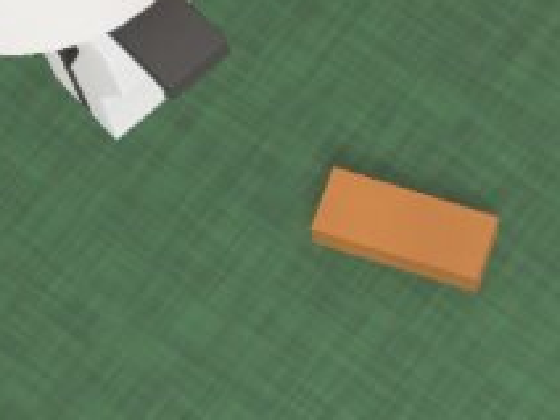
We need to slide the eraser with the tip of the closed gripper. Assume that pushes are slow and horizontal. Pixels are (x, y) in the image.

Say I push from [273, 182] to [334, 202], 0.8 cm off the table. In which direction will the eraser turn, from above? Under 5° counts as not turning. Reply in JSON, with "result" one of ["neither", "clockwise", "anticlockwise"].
{"result": "neither"}
